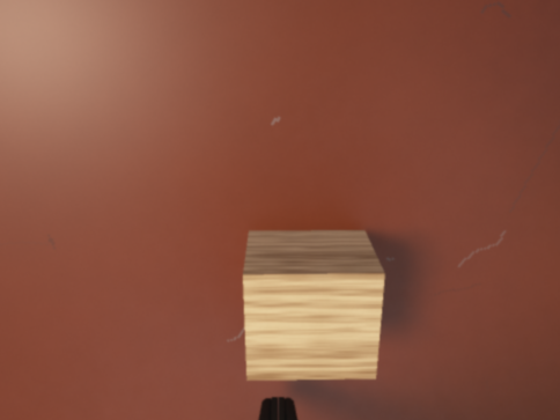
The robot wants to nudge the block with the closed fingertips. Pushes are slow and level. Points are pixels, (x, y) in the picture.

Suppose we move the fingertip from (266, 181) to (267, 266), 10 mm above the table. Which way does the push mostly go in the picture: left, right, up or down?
down

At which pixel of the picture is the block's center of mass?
(309, 301)

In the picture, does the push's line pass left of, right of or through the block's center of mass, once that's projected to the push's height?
Left of it

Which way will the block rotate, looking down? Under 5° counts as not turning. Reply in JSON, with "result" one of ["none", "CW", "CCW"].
{"result": "CCW"}
